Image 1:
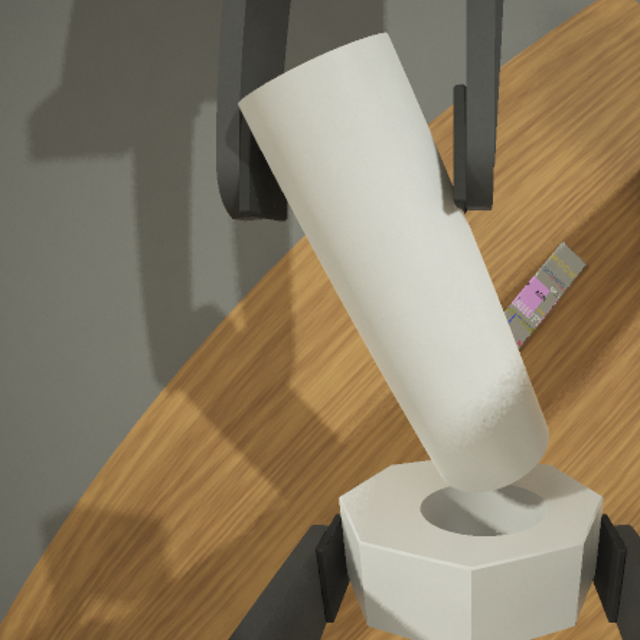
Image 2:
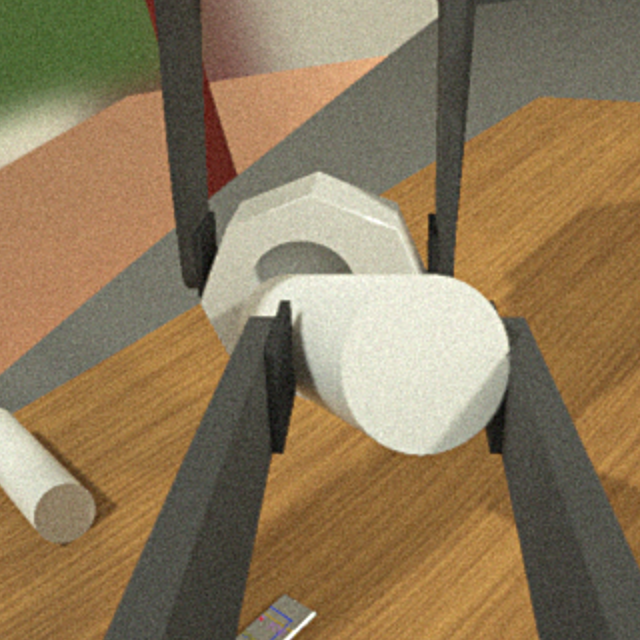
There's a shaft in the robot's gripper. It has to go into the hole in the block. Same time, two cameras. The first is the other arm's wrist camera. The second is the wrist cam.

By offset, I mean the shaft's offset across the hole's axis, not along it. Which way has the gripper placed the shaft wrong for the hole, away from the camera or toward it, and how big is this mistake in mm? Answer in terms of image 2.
Away from the camera, 4.4 mm.
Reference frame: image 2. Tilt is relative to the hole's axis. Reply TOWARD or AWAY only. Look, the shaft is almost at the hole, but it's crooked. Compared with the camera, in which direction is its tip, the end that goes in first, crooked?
AWAY
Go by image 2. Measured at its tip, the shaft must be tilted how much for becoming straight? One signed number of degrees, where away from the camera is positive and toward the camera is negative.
-28°
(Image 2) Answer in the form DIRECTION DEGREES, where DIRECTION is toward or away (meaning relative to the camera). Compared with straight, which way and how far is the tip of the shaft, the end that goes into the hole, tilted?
away 28
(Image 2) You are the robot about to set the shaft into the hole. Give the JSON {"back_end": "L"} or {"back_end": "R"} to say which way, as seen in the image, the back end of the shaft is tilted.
{"back_end": "R"}
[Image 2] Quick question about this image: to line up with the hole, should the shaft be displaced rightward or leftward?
It should be displaced rightward.
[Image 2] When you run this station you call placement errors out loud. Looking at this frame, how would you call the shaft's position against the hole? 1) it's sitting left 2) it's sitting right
1
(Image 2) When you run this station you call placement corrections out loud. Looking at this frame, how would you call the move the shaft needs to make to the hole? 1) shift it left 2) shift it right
2
